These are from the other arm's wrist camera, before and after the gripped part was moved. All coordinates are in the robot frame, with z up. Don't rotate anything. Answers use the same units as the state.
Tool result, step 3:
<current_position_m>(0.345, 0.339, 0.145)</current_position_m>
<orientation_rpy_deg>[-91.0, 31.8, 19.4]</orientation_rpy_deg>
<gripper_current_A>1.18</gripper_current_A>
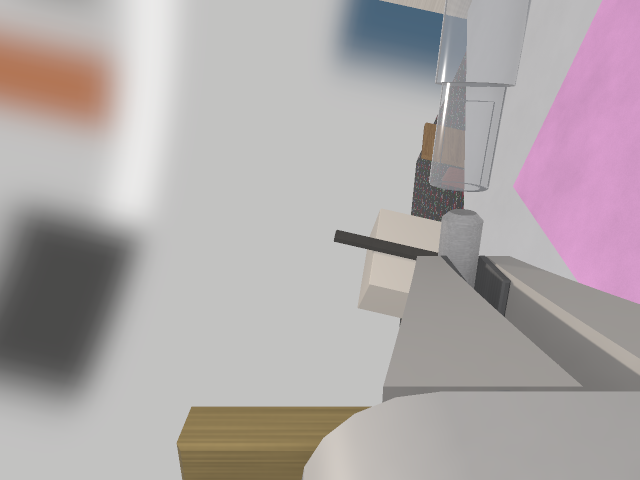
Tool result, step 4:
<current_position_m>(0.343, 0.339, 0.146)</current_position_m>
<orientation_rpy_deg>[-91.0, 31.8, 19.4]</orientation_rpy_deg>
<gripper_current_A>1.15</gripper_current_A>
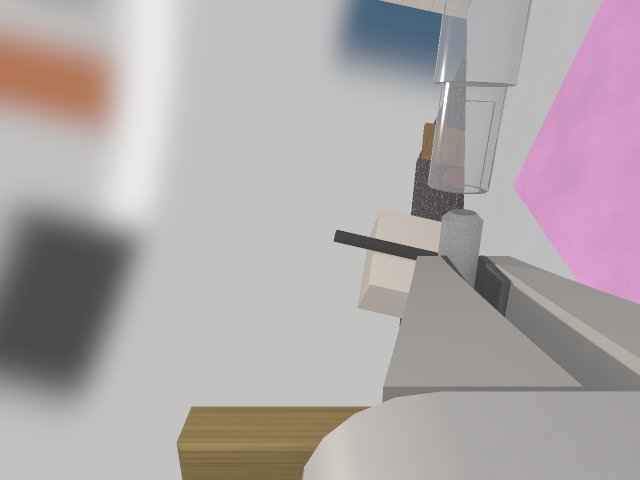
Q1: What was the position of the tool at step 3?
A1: (0.345, 0.339, 0.145)
